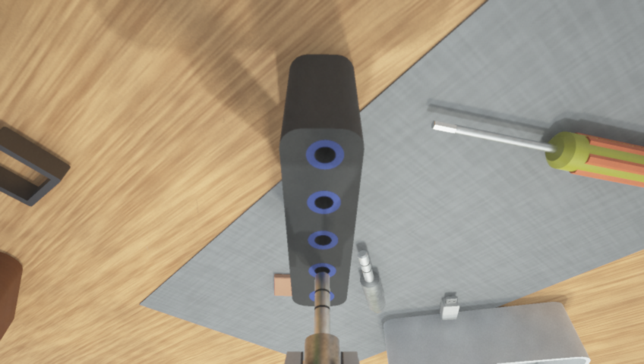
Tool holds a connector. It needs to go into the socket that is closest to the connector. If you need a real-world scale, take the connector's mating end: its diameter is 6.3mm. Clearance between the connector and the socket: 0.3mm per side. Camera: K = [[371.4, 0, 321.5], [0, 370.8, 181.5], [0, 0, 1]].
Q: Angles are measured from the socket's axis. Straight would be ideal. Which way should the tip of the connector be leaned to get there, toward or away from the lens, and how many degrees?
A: Toward the lens, 3°
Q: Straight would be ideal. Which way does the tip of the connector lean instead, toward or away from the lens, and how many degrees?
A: Away from the lens, 3°
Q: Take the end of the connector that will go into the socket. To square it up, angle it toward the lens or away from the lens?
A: Toward the lens
